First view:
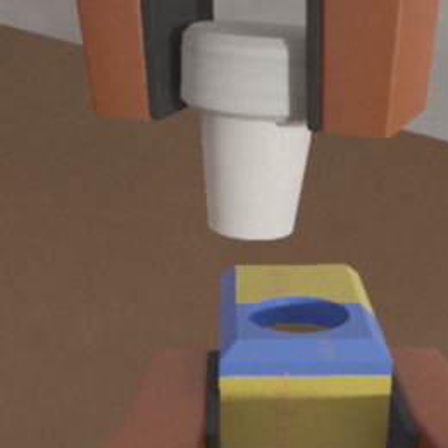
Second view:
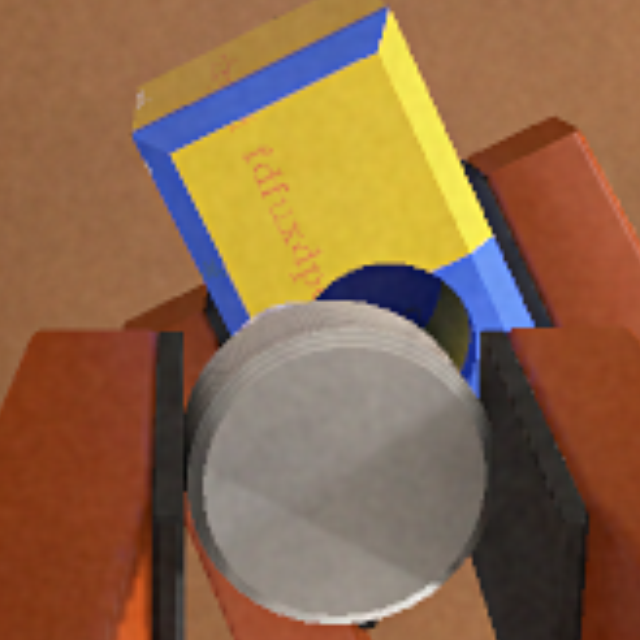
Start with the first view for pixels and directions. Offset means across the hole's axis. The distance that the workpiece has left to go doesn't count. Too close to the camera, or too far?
Too far.
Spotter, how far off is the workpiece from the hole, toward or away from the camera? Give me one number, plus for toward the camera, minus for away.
-4.1 mm
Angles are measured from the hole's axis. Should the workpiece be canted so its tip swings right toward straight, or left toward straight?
Right
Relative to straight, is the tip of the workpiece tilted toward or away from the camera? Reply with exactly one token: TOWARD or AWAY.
AWAY
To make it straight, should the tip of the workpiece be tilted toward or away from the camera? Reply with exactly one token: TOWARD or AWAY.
TOWARD
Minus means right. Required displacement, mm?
-7.0 mm
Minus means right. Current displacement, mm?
7.0 mm
